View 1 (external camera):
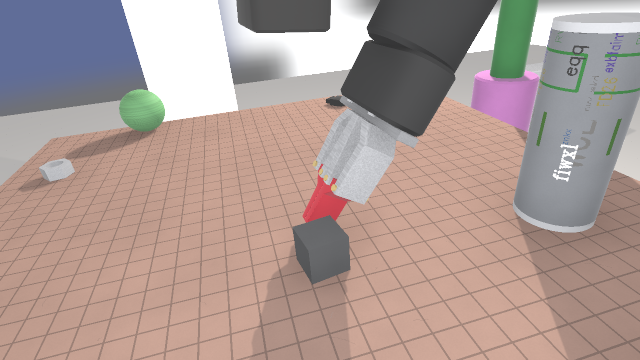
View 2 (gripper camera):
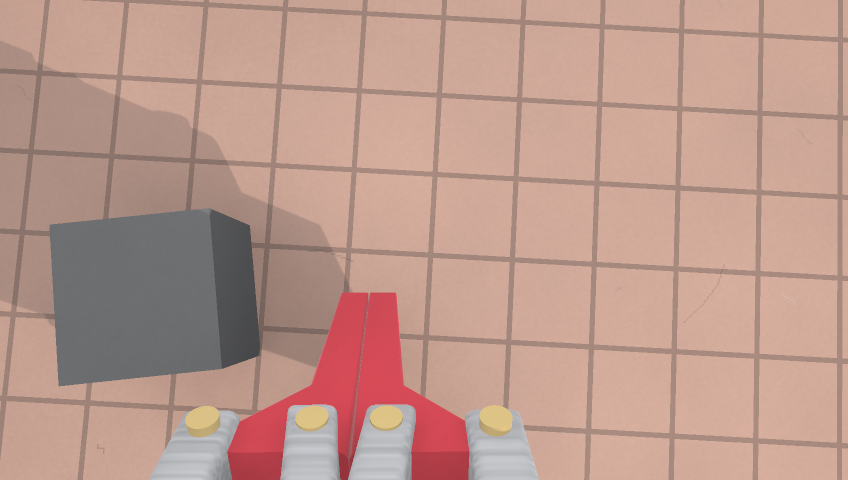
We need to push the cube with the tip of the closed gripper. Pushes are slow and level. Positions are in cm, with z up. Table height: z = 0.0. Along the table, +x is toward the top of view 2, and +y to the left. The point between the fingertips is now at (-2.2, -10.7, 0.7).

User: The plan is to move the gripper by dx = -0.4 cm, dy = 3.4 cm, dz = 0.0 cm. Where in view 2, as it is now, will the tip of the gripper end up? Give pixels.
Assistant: (195, 360)

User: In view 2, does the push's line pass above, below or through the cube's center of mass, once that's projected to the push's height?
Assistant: Below it

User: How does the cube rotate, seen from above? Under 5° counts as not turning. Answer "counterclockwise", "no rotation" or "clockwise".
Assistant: clockwise
